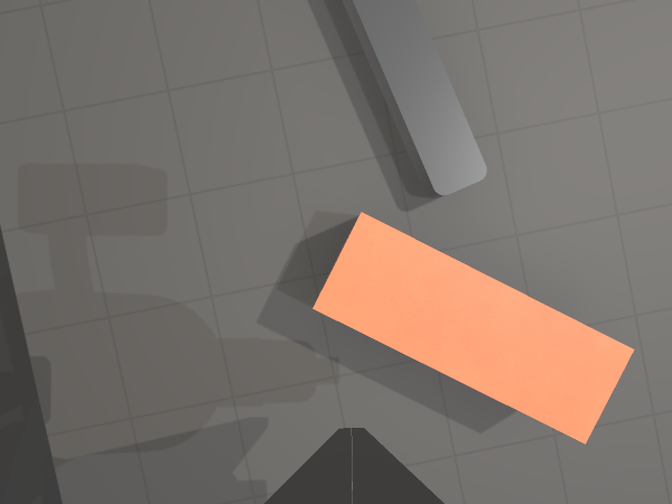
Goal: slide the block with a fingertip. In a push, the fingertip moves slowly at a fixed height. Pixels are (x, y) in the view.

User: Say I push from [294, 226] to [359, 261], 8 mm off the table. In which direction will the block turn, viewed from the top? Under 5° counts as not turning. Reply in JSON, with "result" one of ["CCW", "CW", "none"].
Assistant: {"result": "none"}

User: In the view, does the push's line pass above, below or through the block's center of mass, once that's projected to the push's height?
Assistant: Through it

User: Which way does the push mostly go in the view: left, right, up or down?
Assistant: right
